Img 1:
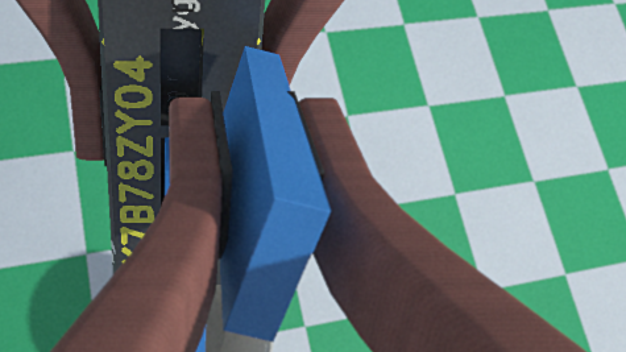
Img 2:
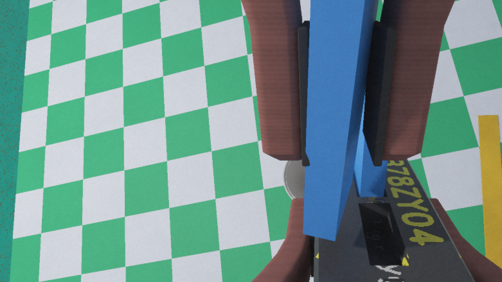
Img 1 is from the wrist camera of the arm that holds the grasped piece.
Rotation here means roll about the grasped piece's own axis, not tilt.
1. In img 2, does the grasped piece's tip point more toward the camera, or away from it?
away
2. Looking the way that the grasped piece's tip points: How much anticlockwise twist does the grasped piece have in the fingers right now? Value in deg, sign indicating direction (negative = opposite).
-14
